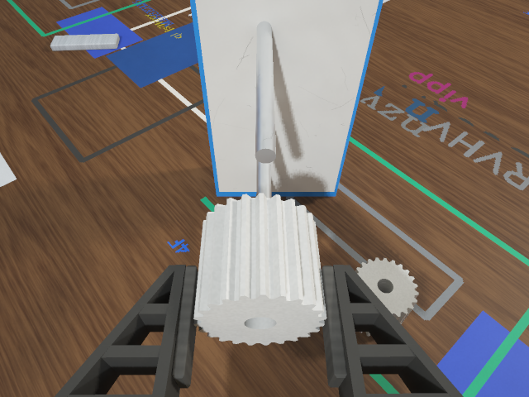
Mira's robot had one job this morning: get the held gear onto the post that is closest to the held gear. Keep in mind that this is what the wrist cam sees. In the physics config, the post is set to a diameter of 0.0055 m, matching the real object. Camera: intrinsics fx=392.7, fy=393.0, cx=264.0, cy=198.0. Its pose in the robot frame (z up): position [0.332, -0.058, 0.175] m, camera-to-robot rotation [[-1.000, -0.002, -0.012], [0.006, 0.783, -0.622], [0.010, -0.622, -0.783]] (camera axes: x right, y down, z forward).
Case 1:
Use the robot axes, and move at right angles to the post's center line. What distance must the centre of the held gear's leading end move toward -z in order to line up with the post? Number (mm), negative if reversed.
-5.7
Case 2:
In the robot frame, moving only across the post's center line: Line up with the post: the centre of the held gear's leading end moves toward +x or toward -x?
-x
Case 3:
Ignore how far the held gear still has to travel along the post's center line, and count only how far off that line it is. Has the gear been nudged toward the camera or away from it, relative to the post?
Away from it
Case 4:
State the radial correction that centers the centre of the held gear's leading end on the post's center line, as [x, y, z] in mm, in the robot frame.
[-1.6, 0.0, 5.7]
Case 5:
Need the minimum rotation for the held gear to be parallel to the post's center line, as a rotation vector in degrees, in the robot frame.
[0, 0, -1]
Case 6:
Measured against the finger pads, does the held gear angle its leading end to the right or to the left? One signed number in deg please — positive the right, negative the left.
-1
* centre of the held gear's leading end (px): (259,228)
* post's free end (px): (265,156)
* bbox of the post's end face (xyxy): [255, 148, 276, 163]
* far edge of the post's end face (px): (265,163)
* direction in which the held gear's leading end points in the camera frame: [-0.02, -0.78, 0.62]
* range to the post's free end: 10.4 cm
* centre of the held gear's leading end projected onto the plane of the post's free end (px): (259,171)
